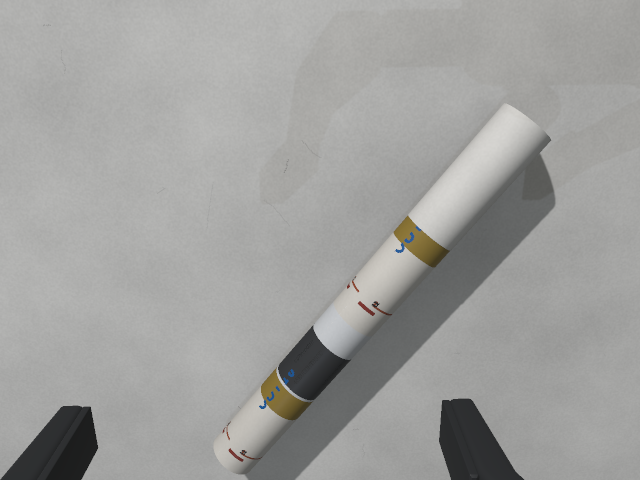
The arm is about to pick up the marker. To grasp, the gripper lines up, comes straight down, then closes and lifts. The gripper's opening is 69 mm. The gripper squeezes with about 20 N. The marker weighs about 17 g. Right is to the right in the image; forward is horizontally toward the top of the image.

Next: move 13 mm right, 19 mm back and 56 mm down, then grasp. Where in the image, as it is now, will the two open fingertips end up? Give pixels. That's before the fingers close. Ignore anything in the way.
(214, 356) and (437, 352)

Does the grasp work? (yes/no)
no

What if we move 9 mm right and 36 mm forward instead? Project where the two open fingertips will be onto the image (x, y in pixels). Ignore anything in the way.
(116, 261) and (503, 255)

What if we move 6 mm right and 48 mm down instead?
(180, 314) and (422, 310)
